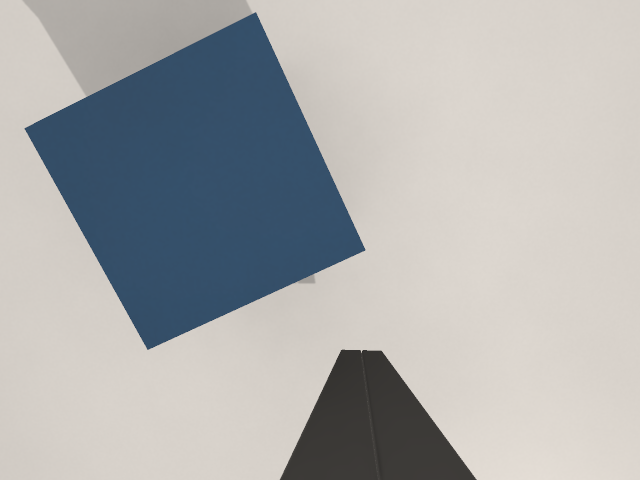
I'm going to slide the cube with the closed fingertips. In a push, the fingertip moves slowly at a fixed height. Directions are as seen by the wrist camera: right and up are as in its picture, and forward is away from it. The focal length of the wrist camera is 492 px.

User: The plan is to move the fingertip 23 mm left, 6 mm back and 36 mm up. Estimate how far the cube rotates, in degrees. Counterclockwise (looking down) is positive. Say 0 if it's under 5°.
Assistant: 0

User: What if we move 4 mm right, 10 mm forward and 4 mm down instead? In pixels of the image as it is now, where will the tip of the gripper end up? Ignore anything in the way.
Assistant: (373, 383)
